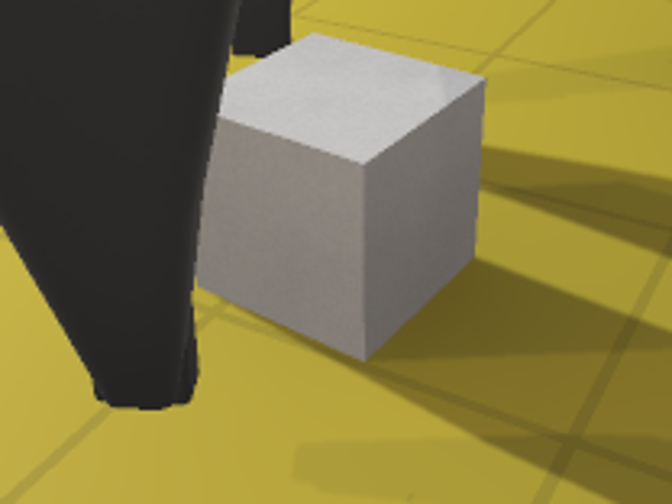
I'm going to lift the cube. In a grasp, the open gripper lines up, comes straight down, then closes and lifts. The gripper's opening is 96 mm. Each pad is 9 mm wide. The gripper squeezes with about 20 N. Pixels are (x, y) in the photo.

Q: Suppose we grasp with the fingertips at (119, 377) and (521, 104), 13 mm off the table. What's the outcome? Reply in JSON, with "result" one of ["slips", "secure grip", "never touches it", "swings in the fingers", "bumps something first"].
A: {"result": "secure grip"}
